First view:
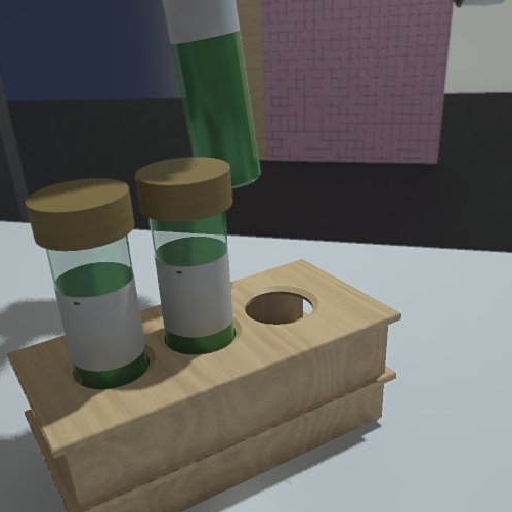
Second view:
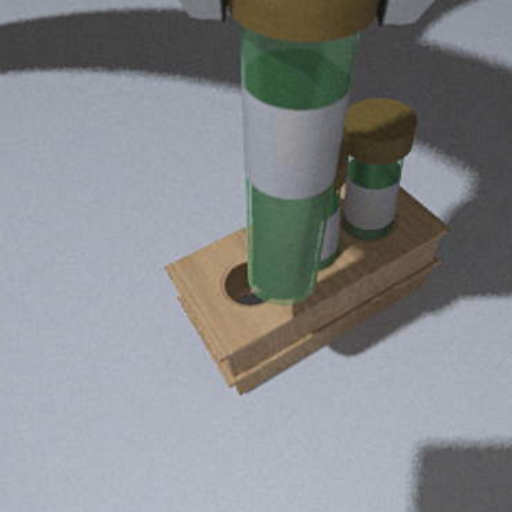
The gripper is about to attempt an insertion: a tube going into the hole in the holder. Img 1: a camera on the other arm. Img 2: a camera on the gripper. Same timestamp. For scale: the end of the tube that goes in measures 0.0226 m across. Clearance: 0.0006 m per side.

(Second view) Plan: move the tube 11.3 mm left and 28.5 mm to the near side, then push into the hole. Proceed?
Not yet. That move goes the wrong way. Swing the tube's rear end 5.7 degrees left and 2.2 degrees to the far side, pivoting on its tip. Shift the tube 11.3 mm left and 28.5 mm to the far side. Then guide it straight in.
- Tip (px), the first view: [230, 180]
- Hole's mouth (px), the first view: [278, 303]
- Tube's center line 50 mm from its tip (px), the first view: [204, 30]
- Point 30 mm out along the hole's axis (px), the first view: [276, 223]
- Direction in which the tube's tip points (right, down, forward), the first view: [0.18, 0.87, 0.45]
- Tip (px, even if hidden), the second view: [282, 278]
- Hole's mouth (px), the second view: [252, 280]
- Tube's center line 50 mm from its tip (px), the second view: [290, 160]
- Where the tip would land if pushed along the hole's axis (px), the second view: [288, 333]
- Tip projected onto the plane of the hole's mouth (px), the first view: [236, 272]
